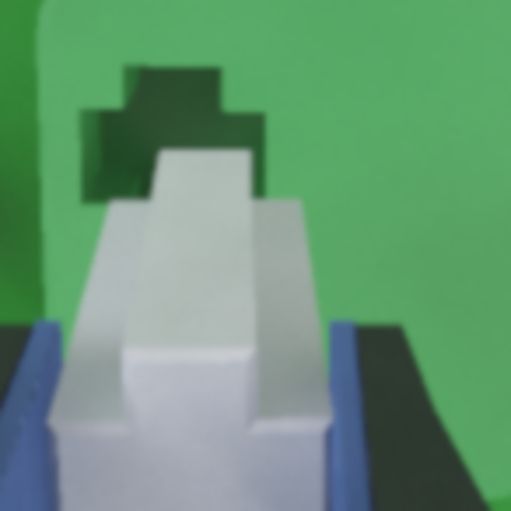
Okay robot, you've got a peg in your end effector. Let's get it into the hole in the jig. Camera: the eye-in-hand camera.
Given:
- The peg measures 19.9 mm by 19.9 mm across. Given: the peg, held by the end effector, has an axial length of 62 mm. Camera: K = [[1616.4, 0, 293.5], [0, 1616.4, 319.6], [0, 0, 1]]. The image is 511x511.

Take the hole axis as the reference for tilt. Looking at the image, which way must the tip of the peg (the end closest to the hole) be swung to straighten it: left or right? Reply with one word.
right

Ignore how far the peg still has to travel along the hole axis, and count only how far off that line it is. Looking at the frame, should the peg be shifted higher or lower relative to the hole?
Higher

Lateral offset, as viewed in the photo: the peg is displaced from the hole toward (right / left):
Right

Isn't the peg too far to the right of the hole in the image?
Yes

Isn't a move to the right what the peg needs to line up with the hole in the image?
No
